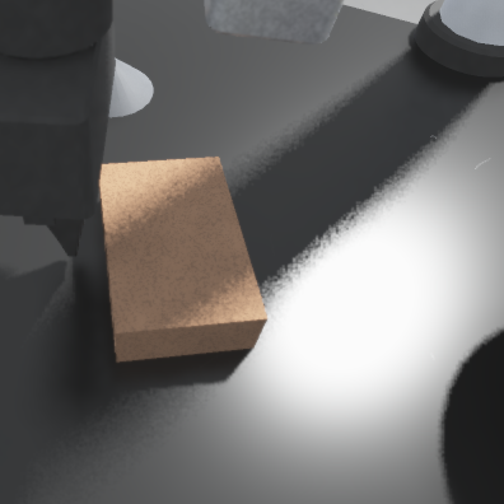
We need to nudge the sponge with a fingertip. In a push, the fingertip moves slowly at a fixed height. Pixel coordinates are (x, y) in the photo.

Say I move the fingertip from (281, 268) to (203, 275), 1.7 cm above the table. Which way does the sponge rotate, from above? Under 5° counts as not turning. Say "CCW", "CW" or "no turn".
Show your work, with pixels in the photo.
In the photo, it goes mostly left.
The center of mass is at (171, 251).
The push's line passes below the center of mass.
Pushing left, below the center of mass, turns it clockwise.
Answer: CW
